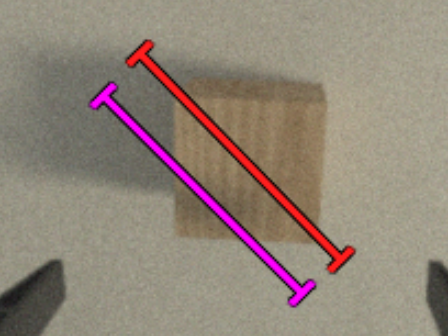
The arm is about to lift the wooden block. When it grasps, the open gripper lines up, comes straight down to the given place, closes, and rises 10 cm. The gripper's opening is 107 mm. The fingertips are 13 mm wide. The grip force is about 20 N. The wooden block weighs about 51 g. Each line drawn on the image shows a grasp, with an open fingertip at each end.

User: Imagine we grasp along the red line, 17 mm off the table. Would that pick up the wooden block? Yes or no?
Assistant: Yes
